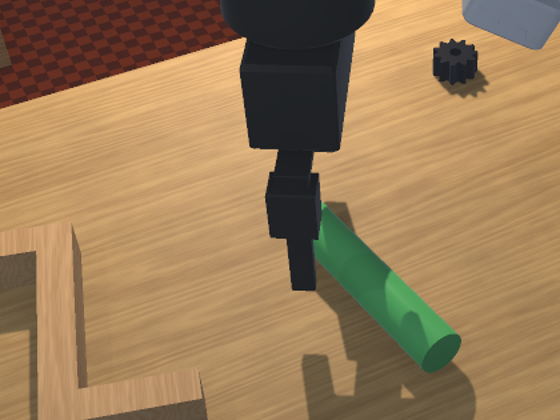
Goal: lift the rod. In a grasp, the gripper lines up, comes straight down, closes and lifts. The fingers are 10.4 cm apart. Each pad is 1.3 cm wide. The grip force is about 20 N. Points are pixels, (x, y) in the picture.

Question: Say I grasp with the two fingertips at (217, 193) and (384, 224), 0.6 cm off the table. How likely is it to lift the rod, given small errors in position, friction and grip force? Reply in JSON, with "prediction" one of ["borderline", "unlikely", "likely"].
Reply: {"prediction": "unlikely"}
